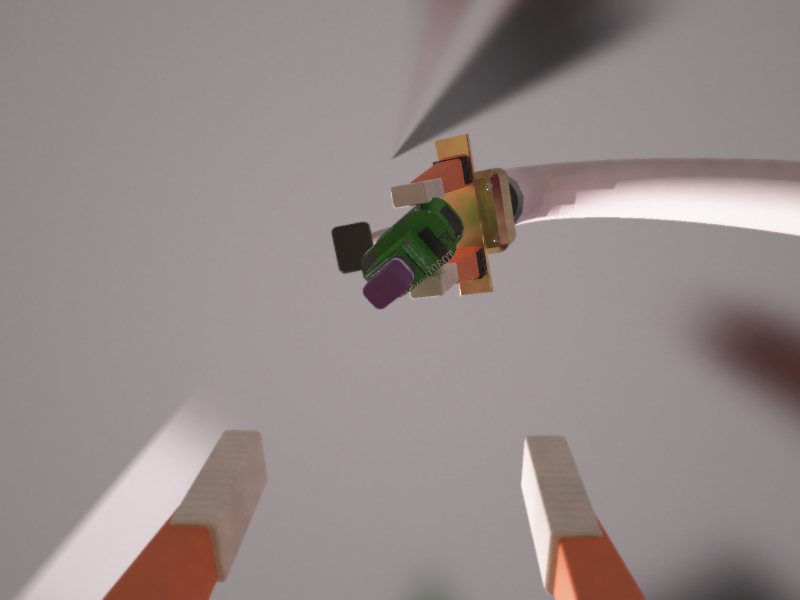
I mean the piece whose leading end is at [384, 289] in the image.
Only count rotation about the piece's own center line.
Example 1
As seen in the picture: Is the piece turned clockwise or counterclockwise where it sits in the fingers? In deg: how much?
Counterclockwise, 30°

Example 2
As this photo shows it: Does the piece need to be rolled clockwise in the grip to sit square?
Yes

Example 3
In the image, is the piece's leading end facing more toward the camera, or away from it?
Toward

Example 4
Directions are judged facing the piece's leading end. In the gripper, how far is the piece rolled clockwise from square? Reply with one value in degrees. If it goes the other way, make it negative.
-30

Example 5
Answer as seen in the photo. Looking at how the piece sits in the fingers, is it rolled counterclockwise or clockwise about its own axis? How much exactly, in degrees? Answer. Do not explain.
Counterclockwise, 30°
